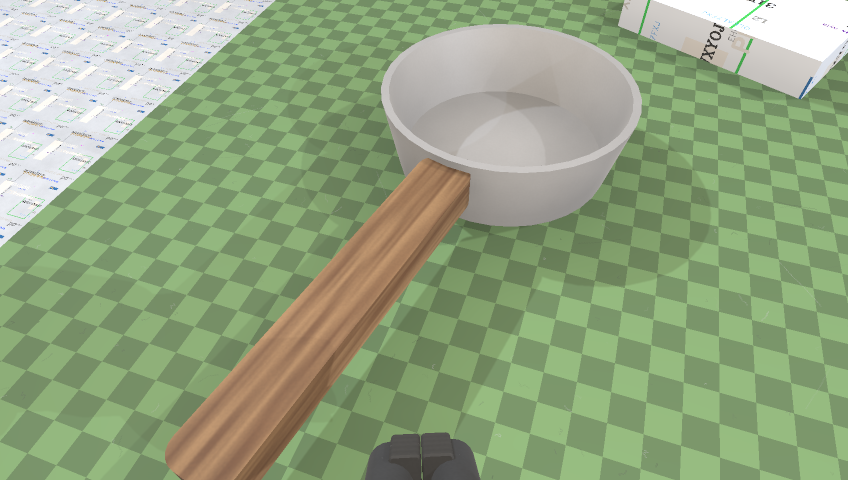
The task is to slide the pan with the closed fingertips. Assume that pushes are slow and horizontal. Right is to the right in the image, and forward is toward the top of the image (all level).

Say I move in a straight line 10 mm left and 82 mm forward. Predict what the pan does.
It slides, and turns clockwise by about 15° (seen from above).
